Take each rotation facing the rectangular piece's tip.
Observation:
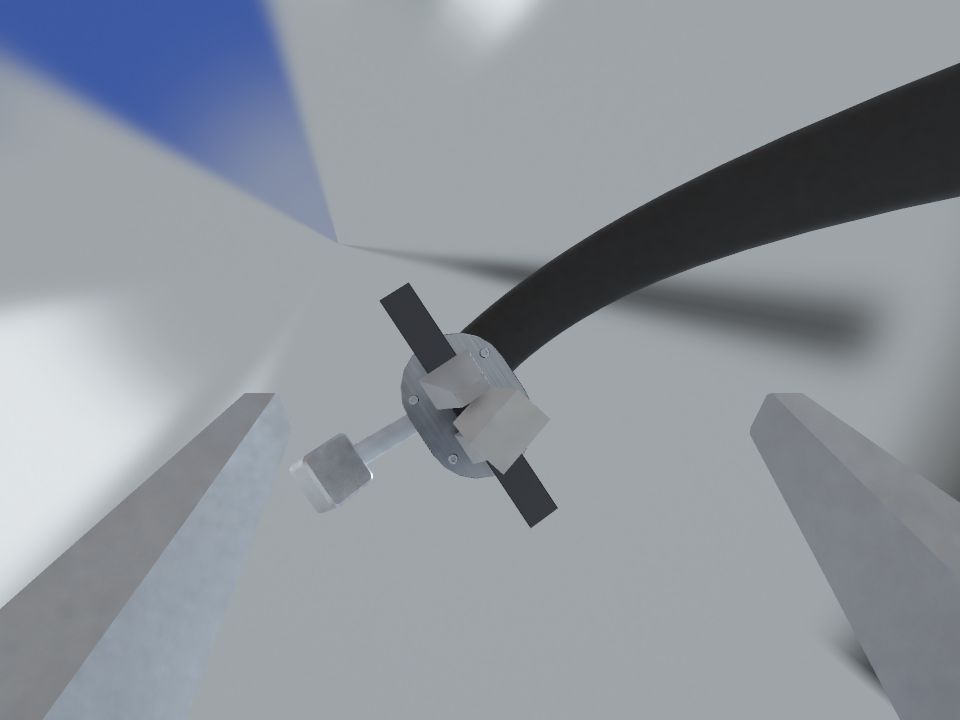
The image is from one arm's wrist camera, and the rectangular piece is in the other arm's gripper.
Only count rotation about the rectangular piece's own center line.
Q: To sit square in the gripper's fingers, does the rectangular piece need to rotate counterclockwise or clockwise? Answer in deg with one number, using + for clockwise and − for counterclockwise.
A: 14
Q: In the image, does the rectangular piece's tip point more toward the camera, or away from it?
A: Toward
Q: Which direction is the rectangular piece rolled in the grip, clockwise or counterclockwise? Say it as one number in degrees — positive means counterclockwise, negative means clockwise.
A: 14
